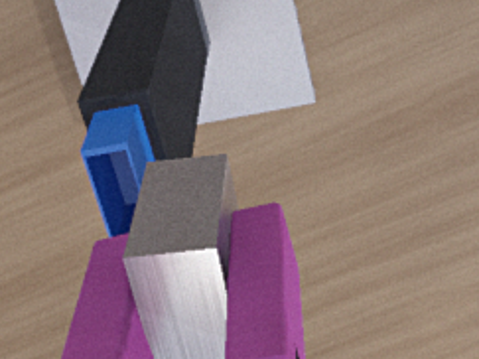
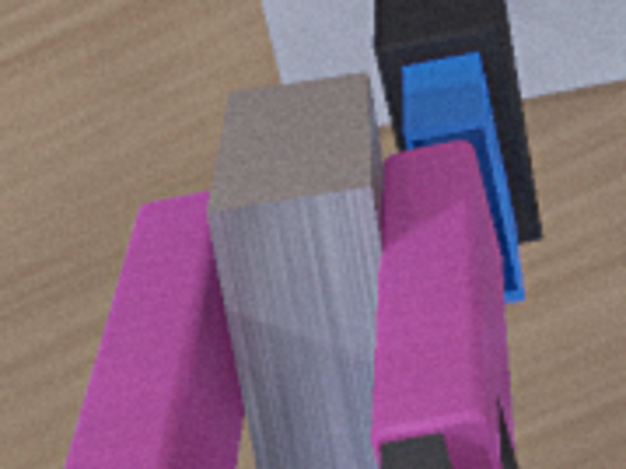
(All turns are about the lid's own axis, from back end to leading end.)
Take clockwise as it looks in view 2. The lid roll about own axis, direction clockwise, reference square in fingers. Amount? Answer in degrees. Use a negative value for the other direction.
5
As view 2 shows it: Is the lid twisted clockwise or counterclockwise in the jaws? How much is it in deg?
5 degrees clockwise
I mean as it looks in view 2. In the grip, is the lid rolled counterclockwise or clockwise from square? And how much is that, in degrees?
5 degrees clockwise
